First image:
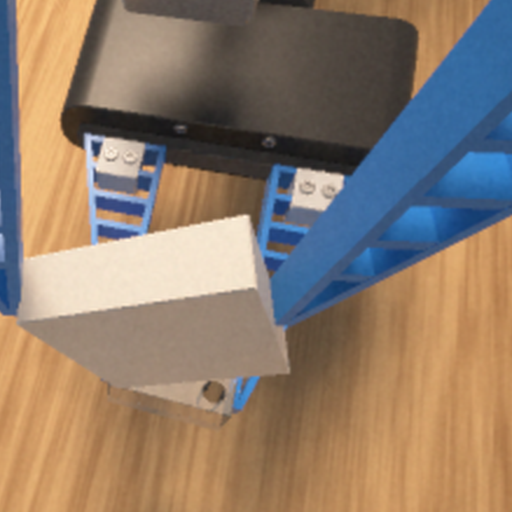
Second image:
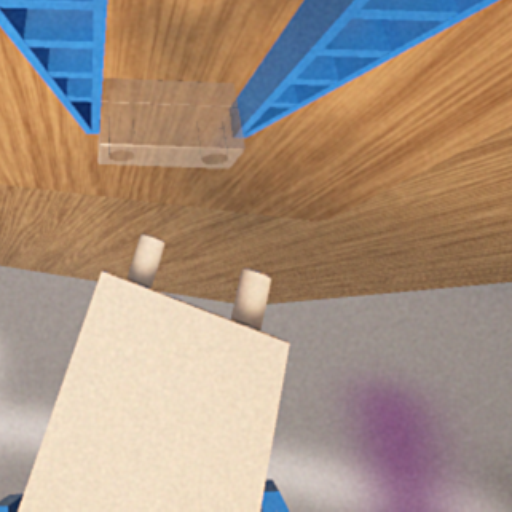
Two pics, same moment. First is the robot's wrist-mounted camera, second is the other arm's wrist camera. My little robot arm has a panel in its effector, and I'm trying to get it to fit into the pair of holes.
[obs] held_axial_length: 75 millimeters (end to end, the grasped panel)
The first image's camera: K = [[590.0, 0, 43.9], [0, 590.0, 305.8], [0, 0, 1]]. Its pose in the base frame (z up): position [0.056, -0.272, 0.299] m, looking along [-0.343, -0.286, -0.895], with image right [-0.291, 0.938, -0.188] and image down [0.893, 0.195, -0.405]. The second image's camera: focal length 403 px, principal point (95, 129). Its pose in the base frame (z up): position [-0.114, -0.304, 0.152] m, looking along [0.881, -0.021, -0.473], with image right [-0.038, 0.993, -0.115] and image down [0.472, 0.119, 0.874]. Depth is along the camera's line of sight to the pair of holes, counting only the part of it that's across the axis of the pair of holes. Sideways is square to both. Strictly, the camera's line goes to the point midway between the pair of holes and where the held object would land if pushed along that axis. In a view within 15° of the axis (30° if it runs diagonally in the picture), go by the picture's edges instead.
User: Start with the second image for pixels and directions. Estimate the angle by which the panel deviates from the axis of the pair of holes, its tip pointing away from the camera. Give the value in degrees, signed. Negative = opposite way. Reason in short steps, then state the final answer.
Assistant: If it were straight, the panel would be seen about 78° from end-on
It's seen about 81° from end-on
Its back end leans 81 - 78 = 3° farther from the camera, so its tip points closer to the camera
Answer: -3
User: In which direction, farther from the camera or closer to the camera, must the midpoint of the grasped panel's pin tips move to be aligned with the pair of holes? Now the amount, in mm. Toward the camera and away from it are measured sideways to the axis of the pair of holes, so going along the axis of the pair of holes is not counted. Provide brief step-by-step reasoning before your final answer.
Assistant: The second image: tip at (202, 254), pair of holes at (168, 157)
The first image: tip at (207, 367), pair of holes at (172, 381)
Let g be the gap along the axis, d the offset away from the second image's camera, and s the offset to the right in the second image
s ≈ 7.2 mm
In the second image it looks 27.0 mm out along the axis: 0.91 g + 0.42 d - 0.01 s = 27.0
In the first image it looks 7.3 mm out along the axis: 0.3 g - 0.89 d + 0.34 s = 7.3
Solving: g = 27.9 mm, d = 4.0 mm
Answer: 4.0 mm closer
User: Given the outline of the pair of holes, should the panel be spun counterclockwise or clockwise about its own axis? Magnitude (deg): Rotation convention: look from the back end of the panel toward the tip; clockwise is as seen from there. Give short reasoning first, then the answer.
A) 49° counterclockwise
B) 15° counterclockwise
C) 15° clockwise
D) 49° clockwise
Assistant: Across its tip, its midline runs from (141, 234) to (270, 277)
Matched to the pair of holes, that would run from (141, 231) to (266, 278)
So it's rolled about 15° counterclockwise
Answer: C
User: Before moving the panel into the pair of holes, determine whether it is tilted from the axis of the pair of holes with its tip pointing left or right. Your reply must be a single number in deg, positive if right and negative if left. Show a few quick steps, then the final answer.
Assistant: Tip at (202, 254)
50 mm back along its center line: (146, 465)
If it were straight, that would be at (227, 493)
The difference has a component of 80.3 px left
At about 4.59 px/mm, that's 80.3 / 4.59 = 17.5 mm
Its back end leans asin(17.5 / 50) = 20° that way, so its tip points right
Answer: +20
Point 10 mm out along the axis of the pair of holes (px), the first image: (175, 372)
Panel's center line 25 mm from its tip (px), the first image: (187, 344)
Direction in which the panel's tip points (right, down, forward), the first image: [0.44, 0.33, 0.84]
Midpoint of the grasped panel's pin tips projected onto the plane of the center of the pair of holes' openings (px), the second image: (192, 161)
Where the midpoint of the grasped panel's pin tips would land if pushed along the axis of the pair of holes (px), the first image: (194, 392)
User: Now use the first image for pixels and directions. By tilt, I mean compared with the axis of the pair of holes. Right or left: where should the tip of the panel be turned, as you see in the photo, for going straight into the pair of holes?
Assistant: left
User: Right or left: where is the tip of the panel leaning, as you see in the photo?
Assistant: right
